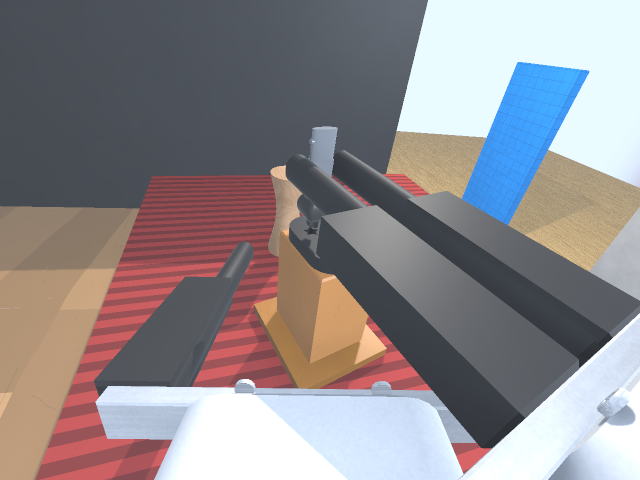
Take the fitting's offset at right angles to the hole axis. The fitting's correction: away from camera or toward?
Away from the camera.

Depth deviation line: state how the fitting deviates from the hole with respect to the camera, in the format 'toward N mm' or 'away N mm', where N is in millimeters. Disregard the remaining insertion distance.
toward 3.0 mm

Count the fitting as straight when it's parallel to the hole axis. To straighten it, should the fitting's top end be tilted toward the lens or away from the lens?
Away from the lens, 2 degrees.

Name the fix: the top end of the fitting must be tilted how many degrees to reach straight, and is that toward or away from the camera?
2 degrees away from the camera

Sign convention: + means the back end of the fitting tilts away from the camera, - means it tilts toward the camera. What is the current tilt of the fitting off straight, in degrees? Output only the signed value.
-2
